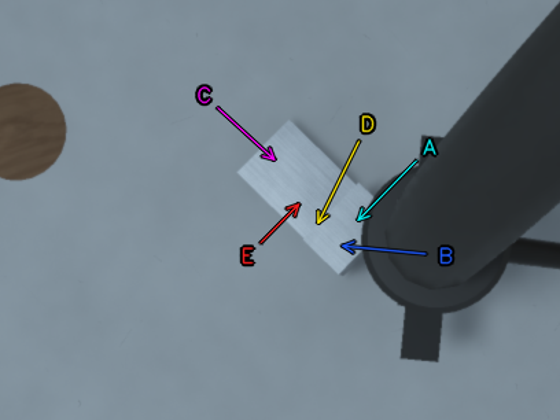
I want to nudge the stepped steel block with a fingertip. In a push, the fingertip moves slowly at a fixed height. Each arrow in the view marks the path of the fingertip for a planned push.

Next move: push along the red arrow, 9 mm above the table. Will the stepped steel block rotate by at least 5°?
Yes.
